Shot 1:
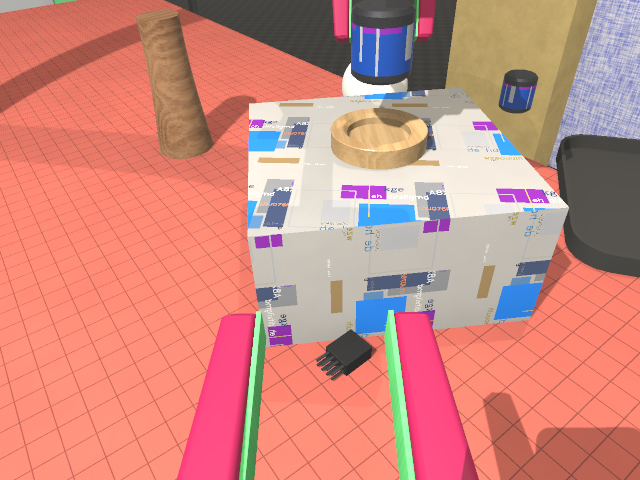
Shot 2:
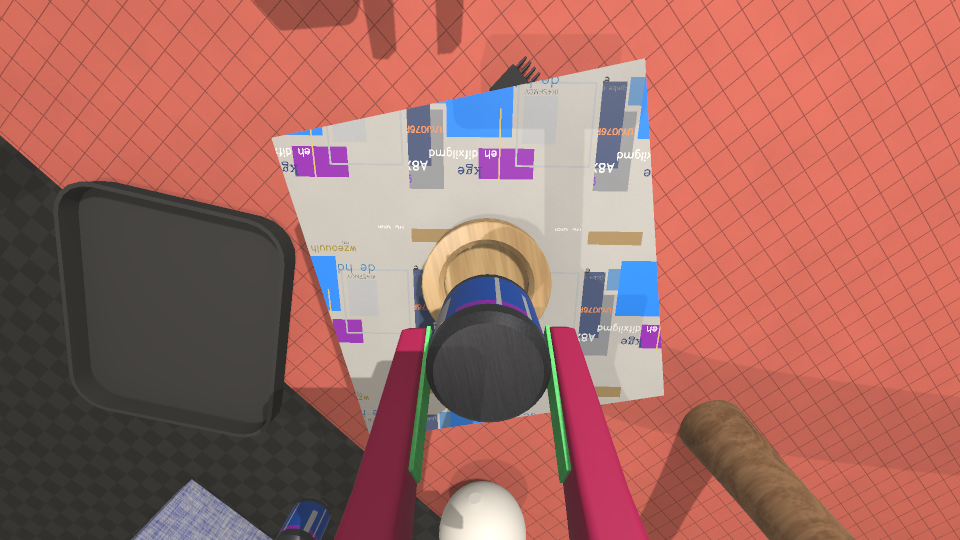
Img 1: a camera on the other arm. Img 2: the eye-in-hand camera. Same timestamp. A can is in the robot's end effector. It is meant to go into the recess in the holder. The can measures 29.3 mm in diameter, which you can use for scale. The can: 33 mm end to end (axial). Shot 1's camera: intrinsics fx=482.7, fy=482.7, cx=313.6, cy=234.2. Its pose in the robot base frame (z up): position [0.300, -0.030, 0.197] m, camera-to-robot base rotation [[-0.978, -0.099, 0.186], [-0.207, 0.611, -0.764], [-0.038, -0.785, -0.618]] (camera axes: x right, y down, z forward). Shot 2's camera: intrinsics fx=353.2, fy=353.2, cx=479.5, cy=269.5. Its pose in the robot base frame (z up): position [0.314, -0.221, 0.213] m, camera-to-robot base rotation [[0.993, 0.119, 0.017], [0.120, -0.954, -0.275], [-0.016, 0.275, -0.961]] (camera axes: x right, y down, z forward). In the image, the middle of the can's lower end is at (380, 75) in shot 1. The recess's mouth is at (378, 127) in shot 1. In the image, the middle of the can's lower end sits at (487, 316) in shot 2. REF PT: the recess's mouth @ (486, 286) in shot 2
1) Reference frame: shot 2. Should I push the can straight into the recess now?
Yes. It's lined up and straight, so slide it straight in.
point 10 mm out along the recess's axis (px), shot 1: (379, 109)
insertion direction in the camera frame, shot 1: [0.04, 0.79, 0.62]
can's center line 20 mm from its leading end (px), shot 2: (488, 347)
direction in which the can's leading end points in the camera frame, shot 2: [0.02, -0.28, 0.96]
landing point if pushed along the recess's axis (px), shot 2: (487, 288)
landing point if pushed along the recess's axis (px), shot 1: (378, 127)
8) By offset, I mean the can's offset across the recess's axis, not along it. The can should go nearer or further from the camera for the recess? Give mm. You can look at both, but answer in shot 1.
Nearer, 1 mm.
